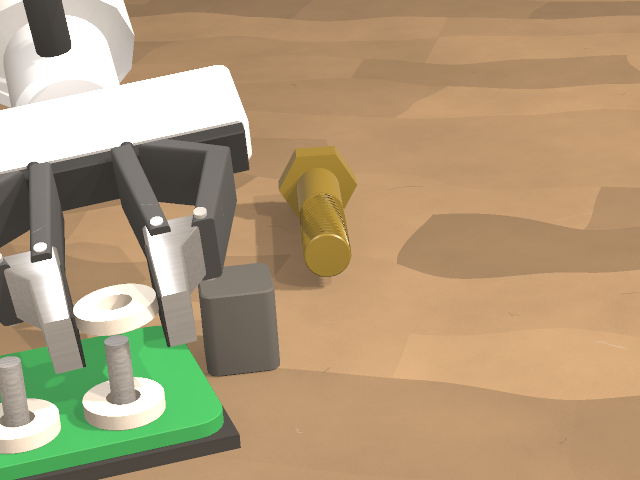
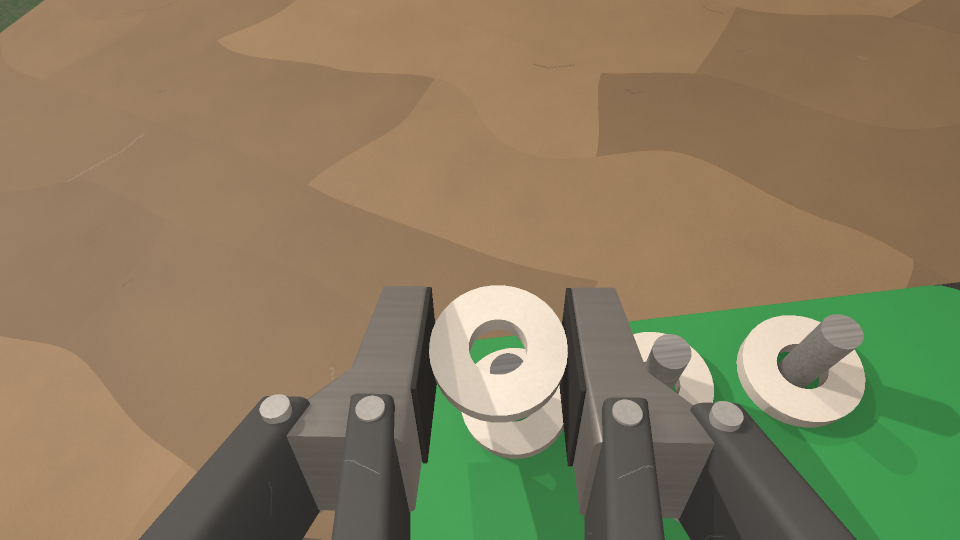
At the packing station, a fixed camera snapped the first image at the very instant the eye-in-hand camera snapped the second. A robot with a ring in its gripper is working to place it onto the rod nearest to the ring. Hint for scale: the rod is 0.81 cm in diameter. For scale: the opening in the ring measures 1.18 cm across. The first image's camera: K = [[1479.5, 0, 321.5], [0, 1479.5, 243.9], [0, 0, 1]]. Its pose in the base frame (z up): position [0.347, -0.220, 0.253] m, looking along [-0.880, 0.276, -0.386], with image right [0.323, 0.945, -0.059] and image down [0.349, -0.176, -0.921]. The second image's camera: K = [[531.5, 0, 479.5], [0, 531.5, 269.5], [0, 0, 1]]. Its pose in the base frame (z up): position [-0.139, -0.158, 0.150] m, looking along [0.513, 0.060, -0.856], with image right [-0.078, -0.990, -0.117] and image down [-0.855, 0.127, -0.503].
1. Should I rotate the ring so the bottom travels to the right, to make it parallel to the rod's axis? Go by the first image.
No

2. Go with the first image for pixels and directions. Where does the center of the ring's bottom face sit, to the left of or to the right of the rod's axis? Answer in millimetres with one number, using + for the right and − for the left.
1.4

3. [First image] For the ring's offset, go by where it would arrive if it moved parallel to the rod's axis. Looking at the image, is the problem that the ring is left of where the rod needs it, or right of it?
It's right of it.
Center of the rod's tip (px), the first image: [116, 340]
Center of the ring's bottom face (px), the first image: [117, 316]
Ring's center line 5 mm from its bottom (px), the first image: [114, 303]
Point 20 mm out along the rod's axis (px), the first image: [109, 285]
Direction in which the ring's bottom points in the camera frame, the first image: [0.15, 0.91, 0.39]
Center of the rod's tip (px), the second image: [507, 370]
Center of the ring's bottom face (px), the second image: [498, 356]
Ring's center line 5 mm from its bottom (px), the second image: [498, 347]
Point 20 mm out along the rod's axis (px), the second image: [500, 334]
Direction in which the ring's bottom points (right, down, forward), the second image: [0.03, 0.50, 0.87]
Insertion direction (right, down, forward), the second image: [0.12, 0.50, 0.86]
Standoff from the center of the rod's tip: 8.5 mm
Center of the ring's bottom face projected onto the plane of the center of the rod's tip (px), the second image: [501, 370]
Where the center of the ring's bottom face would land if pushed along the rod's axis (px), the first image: [120, 340]
